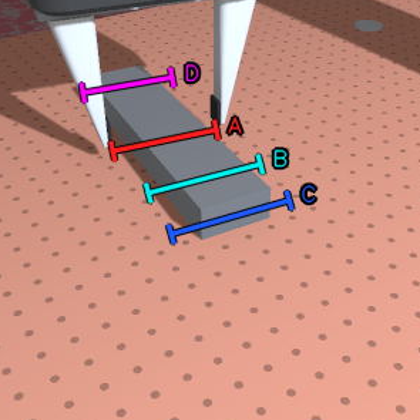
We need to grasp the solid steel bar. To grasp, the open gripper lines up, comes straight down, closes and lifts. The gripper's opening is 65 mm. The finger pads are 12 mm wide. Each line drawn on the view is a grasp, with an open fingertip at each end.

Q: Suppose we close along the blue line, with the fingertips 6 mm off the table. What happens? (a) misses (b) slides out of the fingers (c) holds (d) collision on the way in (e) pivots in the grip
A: e
